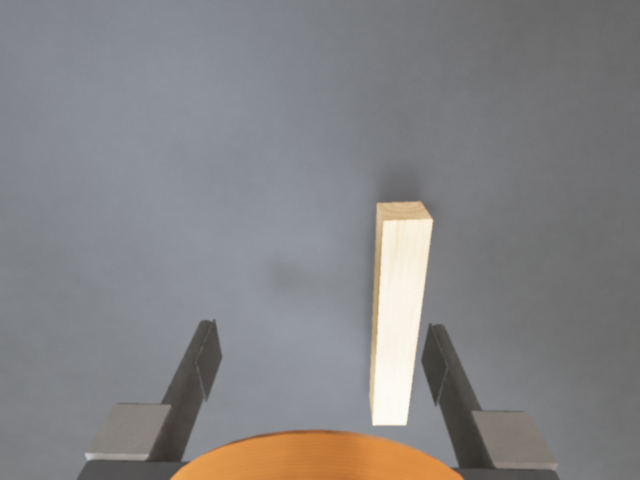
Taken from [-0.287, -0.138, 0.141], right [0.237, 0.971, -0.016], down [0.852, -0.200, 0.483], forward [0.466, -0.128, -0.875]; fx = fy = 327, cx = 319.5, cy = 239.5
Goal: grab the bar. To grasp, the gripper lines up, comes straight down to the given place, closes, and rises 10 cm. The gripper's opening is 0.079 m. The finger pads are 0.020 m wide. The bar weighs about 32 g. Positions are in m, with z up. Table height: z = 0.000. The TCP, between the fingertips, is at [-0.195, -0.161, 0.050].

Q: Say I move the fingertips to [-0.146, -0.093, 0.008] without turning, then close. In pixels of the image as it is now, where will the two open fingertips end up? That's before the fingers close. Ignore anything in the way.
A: [393, 324] and [540, 327]

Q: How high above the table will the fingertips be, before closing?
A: 0.008 m

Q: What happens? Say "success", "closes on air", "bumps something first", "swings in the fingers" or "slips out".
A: bumps something first

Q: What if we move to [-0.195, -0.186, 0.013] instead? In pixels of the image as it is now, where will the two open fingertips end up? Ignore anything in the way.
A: [193, 290] and [352, 292]

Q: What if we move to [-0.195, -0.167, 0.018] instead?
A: [226, 290] and [393, 292]
